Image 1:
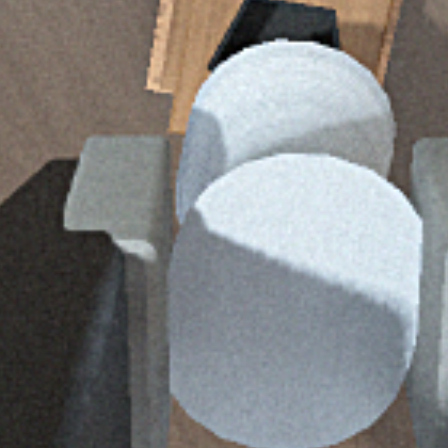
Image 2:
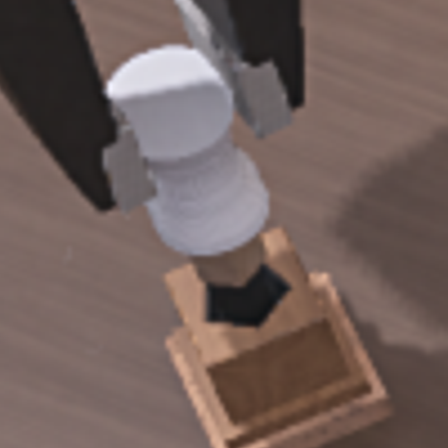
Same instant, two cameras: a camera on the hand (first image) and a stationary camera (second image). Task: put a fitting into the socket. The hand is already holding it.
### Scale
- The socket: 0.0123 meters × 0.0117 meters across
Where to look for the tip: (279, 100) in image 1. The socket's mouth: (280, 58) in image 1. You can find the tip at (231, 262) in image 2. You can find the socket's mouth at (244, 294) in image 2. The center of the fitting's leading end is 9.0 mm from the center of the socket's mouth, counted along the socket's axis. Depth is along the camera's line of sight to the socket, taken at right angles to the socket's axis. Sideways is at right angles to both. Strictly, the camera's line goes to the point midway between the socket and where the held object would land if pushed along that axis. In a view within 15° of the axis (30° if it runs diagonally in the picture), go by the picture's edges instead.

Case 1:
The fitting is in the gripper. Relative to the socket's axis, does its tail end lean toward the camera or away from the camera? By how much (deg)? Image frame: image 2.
Away, 1°
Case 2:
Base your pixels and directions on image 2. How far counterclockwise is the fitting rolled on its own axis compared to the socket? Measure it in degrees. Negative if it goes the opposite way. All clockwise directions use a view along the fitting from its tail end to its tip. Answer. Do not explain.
-1
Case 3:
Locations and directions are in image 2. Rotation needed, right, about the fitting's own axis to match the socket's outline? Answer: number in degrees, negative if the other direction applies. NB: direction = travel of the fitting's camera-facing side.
1
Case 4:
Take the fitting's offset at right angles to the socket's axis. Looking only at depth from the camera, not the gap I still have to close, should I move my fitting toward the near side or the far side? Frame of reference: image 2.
Toward the far side.
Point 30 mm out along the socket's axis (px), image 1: (279, 197)
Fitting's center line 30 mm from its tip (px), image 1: (289, 258)
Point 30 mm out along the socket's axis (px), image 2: (192, 173)
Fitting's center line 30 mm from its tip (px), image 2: (181, 133)
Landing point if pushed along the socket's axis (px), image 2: (246, 297)
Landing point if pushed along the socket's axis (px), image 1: (279, 65)
